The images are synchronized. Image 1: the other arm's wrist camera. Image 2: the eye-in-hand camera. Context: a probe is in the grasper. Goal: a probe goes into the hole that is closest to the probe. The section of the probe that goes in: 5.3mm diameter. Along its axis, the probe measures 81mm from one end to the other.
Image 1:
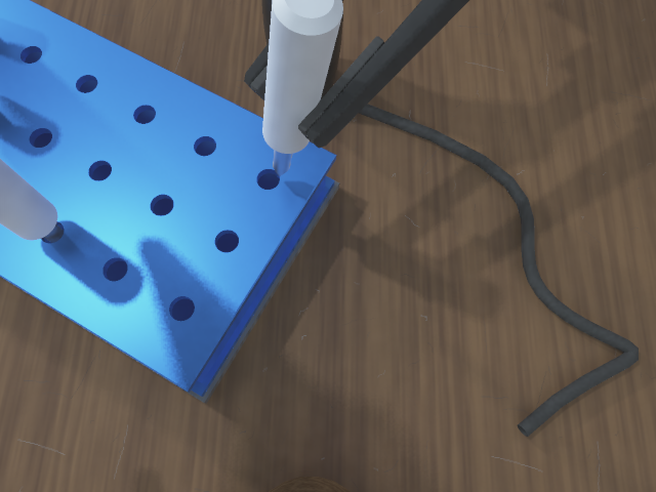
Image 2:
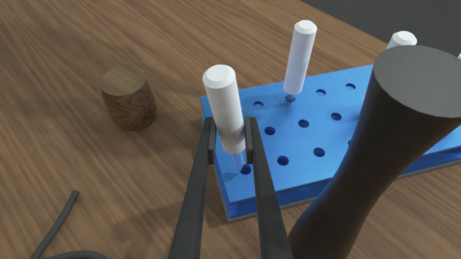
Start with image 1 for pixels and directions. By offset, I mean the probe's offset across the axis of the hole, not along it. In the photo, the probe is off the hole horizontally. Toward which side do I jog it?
The left side
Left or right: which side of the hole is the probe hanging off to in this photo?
right
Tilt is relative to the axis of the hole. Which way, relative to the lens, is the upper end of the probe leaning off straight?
Toward the lens
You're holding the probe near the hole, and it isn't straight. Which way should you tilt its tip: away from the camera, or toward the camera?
toward
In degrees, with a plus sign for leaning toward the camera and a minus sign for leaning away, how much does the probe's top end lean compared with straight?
+4.7°
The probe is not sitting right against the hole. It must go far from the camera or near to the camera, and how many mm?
Far from the camera, by 1.0 mm.
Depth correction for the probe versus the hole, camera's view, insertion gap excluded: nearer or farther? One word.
farther
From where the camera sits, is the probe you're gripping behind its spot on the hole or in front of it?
In front
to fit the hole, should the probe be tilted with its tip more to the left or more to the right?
right
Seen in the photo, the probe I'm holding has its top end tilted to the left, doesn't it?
No
